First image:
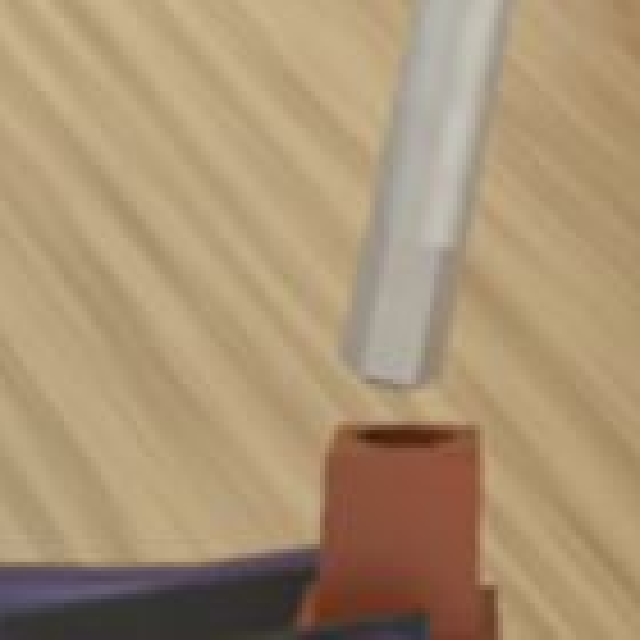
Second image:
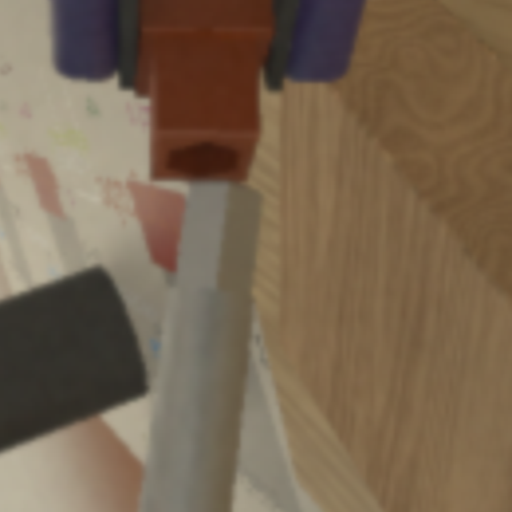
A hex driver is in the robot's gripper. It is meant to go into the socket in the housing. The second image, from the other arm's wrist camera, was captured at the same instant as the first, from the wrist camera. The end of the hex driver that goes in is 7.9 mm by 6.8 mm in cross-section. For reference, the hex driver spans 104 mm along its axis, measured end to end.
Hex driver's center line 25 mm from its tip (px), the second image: (190, 470)
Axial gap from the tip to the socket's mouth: 3.7 mm
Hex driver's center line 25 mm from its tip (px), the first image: (458, 25)
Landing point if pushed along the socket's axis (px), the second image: (223, 153)
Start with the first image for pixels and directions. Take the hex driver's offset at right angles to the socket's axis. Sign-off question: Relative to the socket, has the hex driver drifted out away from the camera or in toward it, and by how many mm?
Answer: Out away from the camera, 1.8 mm
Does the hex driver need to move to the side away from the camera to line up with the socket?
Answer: No
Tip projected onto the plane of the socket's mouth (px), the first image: (386, 431)
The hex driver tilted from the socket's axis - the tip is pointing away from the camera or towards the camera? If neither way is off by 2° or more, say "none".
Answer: Away
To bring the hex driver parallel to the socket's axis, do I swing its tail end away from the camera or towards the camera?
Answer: Away
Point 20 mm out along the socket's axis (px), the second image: (210, 367)
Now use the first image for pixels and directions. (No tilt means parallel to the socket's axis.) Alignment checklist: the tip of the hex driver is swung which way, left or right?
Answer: left
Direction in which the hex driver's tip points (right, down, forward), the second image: [0.15, -0.92, 0.36]
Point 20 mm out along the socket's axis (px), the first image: (416, 135)
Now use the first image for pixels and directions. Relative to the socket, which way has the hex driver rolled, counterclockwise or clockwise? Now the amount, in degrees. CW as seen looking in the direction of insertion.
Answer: Counterclockwise, 1°
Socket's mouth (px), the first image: (405, 436)
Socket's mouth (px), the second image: (203, 160)
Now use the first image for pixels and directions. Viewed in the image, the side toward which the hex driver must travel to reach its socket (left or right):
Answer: Right
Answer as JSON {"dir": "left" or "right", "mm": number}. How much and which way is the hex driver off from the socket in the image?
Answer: {"dir": "left", "mm": 1.4}
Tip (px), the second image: (224, 189)
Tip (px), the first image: (388, 373)
